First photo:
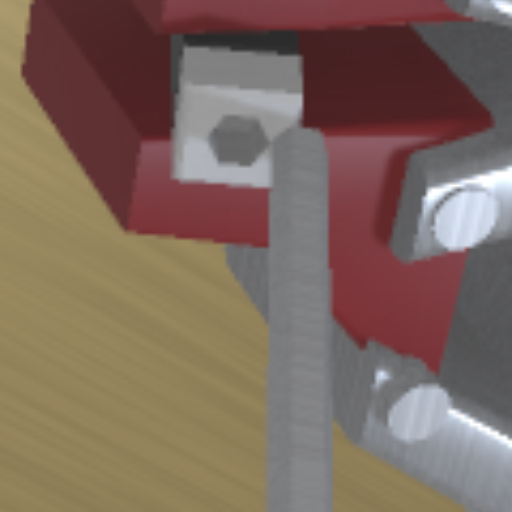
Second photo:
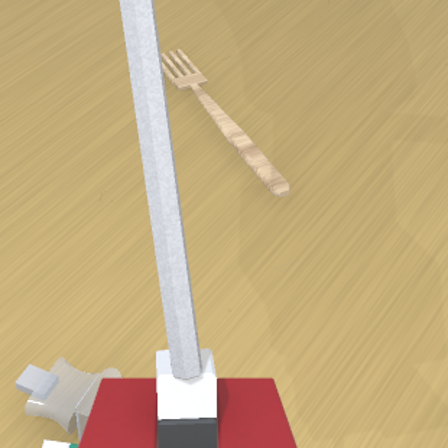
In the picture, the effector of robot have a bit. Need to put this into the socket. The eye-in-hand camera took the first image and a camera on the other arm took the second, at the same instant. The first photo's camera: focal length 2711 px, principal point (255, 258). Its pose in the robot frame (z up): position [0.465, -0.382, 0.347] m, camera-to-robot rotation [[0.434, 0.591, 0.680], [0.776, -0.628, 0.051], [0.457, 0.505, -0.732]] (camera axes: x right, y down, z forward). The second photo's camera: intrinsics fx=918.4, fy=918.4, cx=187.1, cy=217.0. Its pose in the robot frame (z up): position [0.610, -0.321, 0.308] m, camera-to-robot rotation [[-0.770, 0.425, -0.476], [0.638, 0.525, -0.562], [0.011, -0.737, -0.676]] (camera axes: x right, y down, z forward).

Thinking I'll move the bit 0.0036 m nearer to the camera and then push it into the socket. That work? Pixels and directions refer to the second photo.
No. That move goes the wrong way. Swing the bit's back end 6.2° to the right, pivoting on its tip. Roll it 9.0° anticlockwise, as seen from its back end. Move the bit 0.0036 m further from the camera. Then guide it straight in.
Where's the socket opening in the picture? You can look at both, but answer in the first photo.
(238, 140)
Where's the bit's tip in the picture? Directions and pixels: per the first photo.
(299, 146)
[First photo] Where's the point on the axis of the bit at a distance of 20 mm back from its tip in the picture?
(299, 364)
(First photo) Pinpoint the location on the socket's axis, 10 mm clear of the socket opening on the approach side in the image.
(243, 228)
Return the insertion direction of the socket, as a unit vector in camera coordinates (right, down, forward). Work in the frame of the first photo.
[-0.03, -0.52, 0.85]
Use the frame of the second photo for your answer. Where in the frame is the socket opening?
(185, 361)
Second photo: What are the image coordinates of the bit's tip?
(187, 373)
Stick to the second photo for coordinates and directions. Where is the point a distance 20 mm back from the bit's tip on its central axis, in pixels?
(163, 195)
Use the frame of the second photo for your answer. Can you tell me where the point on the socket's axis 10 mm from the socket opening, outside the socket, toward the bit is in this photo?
(183, 277)
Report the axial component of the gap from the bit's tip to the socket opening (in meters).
0.0003
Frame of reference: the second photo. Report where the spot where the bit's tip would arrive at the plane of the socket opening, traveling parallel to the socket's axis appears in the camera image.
(187, 375)
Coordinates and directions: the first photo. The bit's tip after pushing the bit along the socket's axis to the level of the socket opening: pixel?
(298, 144)
